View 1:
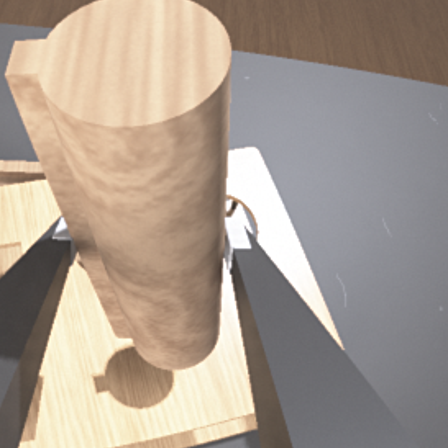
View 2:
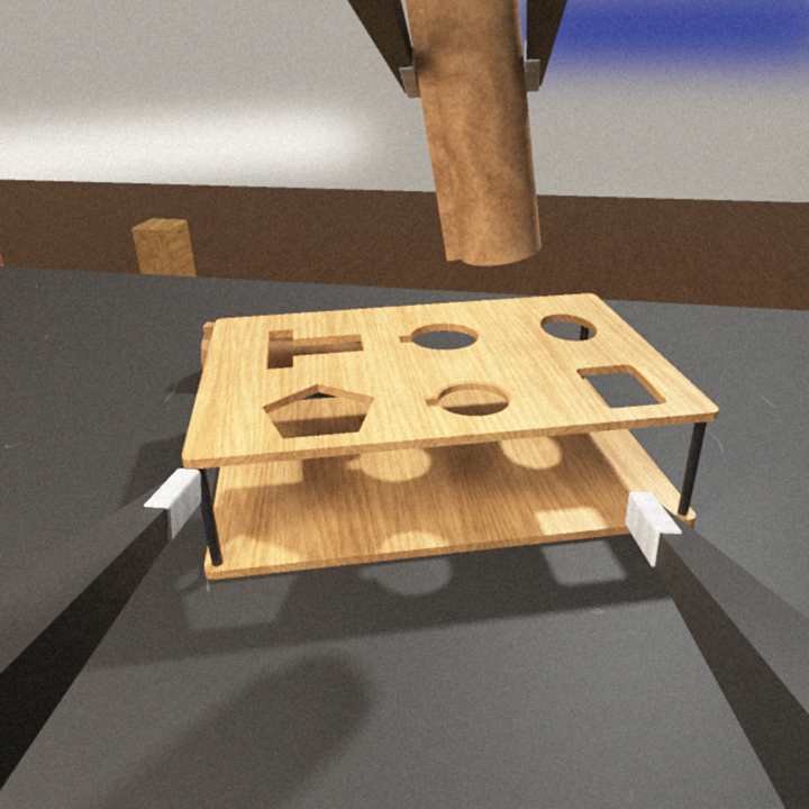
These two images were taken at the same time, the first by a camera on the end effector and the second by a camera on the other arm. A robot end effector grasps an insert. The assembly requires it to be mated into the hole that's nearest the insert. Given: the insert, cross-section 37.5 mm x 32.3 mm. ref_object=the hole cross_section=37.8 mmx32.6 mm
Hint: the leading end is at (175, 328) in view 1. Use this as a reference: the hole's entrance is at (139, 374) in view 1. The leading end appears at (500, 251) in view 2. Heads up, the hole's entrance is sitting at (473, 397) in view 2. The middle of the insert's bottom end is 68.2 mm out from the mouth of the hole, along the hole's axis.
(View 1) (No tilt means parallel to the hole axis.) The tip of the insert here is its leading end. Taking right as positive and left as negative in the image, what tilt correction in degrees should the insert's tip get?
-8°

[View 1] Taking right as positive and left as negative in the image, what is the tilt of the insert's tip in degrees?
8°

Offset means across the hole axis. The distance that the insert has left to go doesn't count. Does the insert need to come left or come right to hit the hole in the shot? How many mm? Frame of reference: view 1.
Left, 9.6 mm

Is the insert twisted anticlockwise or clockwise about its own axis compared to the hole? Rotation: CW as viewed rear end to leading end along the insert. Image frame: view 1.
clockwise

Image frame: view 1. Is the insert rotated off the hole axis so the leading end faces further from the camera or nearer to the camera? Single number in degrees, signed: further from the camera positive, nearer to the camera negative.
4

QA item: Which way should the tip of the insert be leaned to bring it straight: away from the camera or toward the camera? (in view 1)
The tip should be leaned 4° toward the camera.

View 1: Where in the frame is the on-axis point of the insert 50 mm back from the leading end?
(166, 270)

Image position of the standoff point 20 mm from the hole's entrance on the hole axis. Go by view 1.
(142, 362)

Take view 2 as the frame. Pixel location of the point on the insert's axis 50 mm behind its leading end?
(484, 120)

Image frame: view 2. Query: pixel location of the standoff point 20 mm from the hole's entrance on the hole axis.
(474, 357)

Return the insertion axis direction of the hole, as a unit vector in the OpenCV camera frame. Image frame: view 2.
[0.02, 0.88, 0.48]

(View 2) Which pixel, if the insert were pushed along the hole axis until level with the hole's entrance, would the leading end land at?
(494, 400)

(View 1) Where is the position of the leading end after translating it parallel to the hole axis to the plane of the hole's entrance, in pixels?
(159, 379)
